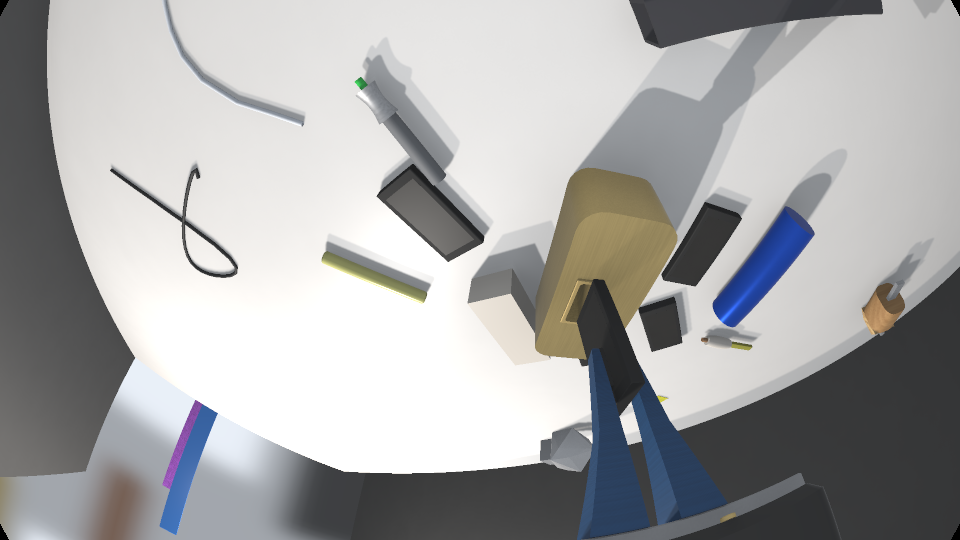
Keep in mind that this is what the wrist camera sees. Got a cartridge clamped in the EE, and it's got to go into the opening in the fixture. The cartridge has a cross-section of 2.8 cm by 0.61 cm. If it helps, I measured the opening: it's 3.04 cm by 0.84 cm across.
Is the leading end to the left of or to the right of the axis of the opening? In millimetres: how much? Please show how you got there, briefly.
Leading end at (590, 301), opening at (580, 304)
Gap along the axis ≈ 4.5 mm
Pushed straight in, it lands at (589, 294)
Its miss has a component of 10.2 px to the right
Scale that way ≈ 1.96 px/mm
Offset = 10.2 / 1.96 = 5.2 mm
Answer: 5.2 mm right
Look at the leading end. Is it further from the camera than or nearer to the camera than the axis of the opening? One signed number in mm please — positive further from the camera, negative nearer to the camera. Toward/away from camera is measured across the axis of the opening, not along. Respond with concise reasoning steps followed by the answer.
Leading end at (590, 301), opening at (580, 304)
Gap along the axis ≈ 4.5 mm
Pushed straight in, it lands at (589, 294)
Its miss has a component of 8.4 px nearer to the camera
Scale that way ≈ 1.26 px/mm
Offset = 8.4 / 1.26 = 6.7 mm
Answer: -6.7
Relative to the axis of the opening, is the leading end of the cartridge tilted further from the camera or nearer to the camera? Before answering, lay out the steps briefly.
If it were straight, the cartridge would be seen about 51° from end-on
It's seen about 44° from end-on
Its rear end leans 51 - 44 = 7° nearer to the camera, so its leading end points further from the camera
Answer: further
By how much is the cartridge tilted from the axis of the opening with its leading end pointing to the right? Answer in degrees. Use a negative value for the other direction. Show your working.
Leading end at (590, 301)
50 mm back along its center line: (617, 385)
If it were straight, that would be at (600, 397)
The difference has a component of 17.4 px to the right
At about 2.51 px/mm, that's 17.4 / 2.51 = 6.9 mm
Its rear end leans asin(6.9 / 50) = 8° that way, so its leading end points to the left
Answer: -8
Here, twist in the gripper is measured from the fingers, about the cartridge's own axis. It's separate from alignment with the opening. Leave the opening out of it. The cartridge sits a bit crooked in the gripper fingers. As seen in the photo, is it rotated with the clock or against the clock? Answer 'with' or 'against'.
with
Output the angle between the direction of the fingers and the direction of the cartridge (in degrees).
0
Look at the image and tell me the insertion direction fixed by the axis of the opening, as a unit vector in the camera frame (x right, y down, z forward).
[0.11, -0.71, 0.70]
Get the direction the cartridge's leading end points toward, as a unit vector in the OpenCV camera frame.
[0.02, -0.58, 0.82]
